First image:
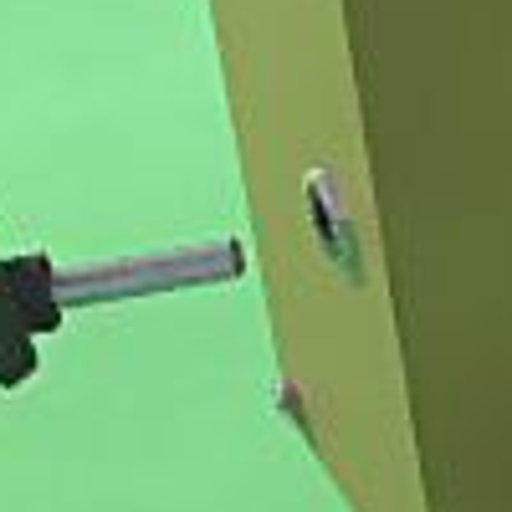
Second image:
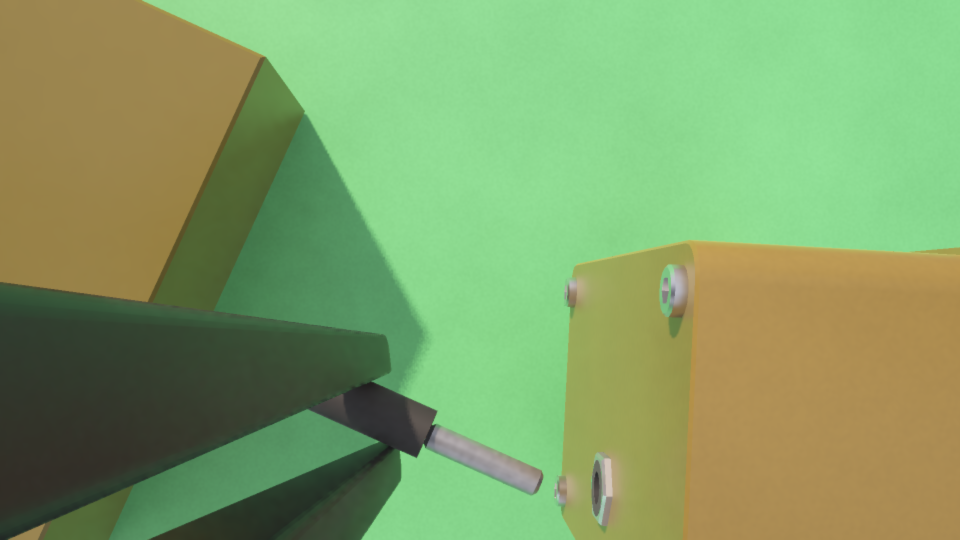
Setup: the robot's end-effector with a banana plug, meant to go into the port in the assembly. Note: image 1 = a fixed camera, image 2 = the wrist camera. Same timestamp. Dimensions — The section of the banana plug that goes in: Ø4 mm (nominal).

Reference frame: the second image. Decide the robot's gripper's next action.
Tilt the banana plug's rear end 21° toward the bottom of the picture, pivoting on its tip. Move the banana plug 0.9 mm toward the viewer. Then push it straight in.
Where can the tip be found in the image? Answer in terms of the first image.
x=242, y=256
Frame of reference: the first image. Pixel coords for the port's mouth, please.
x=323, y=221
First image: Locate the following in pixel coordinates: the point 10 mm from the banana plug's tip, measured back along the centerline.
x=135, y=275
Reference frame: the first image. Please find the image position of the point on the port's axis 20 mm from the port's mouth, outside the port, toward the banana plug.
x=118, y=288
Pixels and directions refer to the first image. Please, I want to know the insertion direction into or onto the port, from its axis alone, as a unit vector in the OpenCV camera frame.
[0.87, -0.29, 0.39]
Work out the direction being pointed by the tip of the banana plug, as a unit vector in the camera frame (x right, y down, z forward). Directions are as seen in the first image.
[0.98, -0.18, 0.06]
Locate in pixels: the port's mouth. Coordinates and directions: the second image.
x=596, y=487
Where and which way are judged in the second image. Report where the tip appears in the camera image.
x=539, y=484
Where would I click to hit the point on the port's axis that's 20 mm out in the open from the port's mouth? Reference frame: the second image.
x=459, y=482
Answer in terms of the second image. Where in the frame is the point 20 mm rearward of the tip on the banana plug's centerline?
x=414, y=428
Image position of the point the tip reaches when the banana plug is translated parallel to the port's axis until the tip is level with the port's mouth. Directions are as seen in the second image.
x=595, y=487
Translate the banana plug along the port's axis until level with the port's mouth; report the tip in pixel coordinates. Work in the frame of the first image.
x=324, y=229
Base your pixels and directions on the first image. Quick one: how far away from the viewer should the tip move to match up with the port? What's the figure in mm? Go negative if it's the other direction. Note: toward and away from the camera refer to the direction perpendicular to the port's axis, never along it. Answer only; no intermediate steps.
-0.5
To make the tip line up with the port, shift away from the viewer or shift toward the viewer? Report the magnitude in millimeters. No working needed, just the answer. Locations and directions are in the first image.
0.5 mm toward
